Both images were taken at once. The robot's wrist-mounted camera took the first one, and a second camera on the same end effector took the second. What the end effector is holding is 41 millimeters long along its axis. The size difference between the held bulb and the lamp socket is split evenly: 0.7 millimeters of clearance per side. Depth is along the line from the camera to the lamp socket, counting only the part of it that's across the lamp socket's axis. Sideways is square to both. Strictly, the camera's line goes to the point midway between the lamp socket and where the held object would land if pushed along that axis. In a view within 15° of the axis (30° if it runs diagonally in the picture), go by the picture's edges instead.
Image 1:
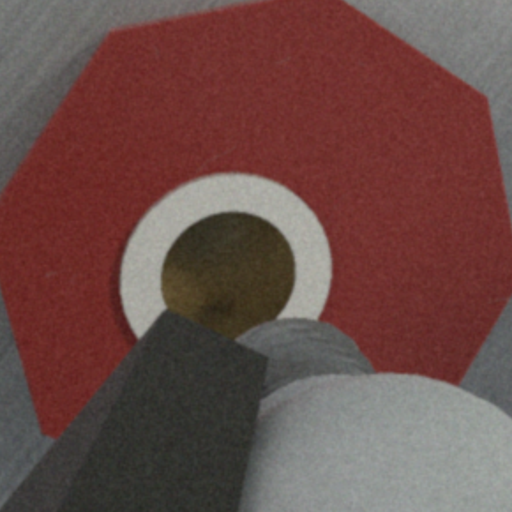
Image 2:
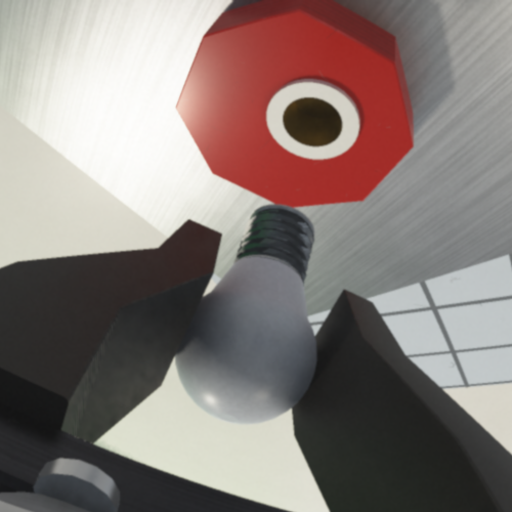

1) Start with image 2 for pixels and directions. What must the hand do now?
It's lined up and straight, so slide it straight in.
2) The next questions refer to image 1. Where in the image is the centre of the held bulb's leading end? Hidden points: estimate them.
[286, 396]
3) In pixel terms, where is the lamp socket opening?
[229, 276]
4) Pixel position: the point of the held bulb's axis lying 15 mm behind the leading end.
[324, 481]
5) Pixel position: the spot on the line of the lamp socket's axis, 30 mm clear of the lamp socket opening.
[269, 366]
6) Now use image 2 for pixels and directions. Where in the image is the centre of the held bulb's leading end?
[282, 227]
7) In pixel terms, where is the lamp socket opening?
[312, 122]
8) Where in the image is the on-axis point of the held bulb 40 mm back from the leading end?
[228, 413]
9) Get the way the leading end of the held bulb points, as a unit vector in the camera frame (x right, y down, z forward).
[0.24, -0.80, 0.55]
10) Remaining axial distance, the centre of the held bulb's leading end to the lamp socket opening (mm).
37.4 mm
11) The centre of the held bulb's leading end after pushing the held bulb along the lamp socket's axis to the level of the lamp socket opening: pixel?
[311, 123]
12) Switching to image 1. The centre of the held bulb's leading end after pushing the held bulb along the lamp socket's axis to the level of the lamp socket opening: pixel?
[231, 275]
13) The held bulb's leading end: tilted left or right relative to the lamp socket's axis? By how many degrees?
0°
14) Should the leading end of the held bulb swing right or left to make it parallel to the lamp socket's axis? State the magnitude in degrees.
0°
